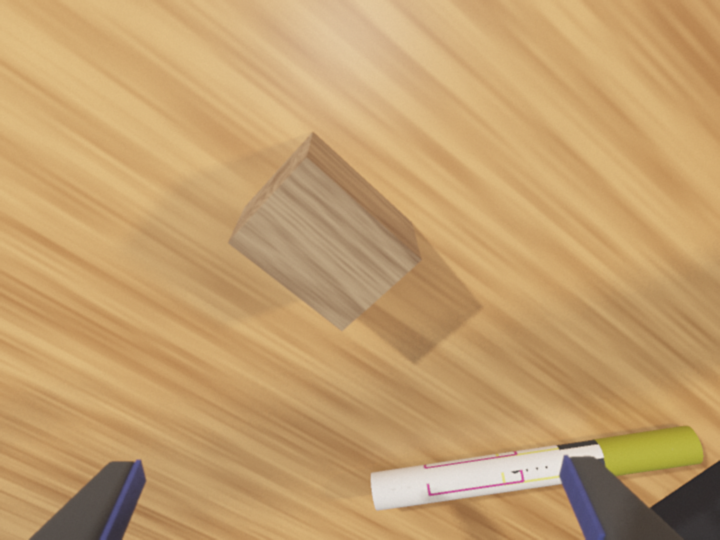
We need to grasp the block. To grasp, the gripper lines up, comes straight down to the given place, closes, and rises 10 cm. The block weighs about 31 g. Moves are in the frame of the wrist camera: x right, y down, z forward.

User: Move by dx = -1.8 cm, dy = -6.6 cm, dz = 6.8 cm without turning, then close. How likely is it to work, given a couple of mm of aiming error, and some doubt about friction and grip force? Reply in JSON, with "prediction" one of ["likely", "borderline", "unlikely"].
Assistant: {"prediction": "unlikely"}

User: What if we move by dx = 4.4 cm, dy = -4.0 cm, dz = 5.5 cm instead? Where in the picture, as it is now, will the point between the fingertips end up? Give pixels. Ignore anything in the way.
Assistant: (497, 275)

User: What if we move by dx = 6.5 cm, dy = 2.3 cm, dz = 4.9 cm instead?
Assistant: (573, 484)

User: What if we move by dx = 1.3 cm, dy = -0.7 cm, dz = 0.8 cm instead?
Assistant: (411, 421)

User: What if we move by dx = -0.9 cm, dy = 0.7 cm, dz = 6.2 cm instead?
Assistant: (326, 419)

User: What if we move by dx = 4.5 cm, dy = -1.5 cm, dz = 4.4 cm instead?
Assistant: (512, 361)
